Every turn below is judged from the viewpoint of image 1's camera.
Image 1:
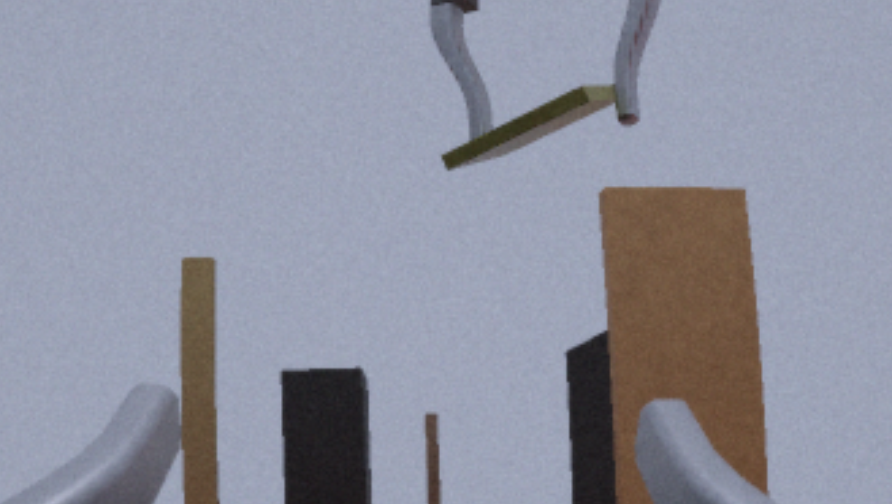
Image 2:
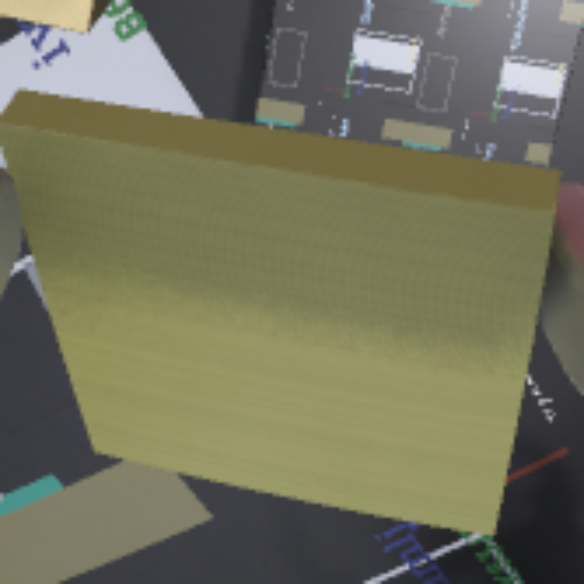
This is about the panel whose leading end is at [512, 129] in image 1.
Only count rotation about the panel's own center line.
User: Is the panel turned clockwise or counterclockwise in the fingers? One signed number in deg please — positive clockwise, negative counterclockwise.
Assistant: -15
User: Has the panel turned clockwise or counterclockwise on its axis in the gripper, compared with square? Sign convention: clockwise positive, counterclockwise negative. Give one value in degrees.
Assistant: -15
